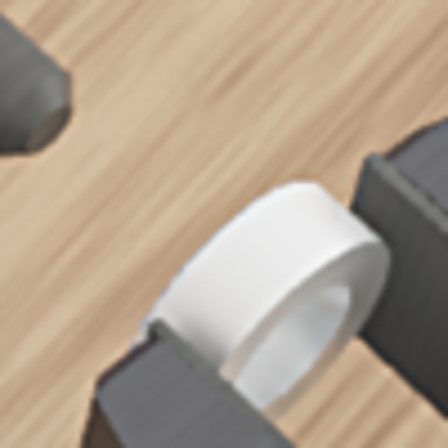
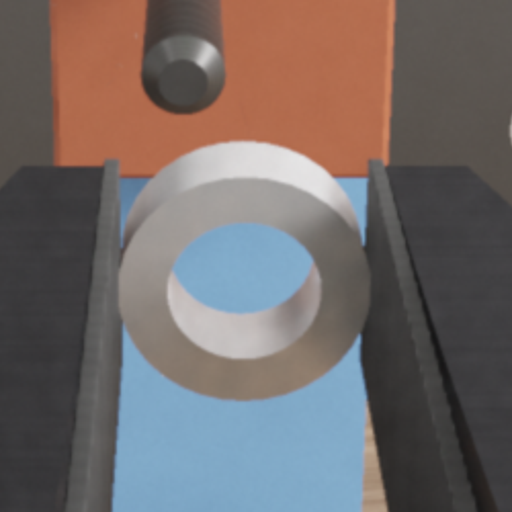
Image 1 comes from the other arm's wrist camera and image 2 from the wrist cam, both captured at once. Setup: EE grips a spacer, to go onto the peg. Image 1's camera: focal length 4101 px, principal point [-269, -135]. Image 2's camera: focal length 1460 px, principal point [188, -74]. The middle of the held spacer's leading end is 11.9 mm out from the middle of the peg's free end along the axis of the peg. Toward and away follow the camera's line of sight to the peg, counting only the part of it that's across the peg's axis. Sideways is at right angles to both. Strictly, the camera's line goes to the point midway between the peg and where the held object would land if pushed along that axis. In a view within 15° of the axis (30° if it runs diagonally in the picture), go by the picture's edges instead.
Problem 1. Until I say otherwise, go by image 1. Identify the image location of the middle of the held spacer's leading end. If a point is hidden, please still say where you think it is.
[220, 291]
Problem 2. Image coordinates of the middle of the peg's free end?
[50, 130]
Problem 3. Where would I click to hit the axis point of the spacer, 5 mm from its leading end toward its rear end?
[278, 343]
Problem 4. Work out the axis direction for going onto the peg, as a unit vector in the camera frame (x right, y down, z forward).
[-0.66, -0.60, 0.45]
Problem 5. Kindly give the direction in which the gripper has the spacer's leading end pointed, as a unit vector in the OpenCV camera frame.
[-0.66, -0.60, 0.45]
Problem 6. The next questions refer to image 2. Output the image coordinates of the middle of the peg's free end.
[183, 82]
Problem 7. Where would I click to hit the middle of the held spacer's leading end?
[241, 250]
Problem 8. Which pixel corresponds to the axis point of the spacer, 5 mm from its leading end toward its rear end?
[243, 285]
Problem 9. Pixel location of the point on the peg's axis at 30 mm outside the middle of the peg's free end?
[181, 275]
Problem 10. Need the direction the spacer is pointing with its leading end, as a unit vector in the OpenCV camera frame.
[0.00, -0.29, 0.96]
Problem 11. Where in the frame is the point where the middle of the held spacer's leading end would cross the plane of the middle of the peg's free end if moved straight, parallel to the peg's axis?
[236, 177]
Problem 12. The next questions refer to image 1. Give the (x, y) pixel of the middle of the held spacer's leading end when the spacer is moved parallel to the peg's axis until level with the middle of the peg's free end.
[86, 170]
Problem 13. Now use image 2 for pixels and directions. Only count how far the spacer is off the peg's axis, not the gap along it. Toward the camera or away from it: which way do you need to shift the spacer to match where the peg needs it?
Toward
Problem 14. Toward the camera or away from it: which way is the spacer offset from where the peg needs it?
Away
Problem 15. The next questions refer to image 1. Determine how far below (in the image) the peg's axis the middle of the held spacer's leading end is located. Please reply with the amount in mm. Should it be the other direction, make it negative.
0.4
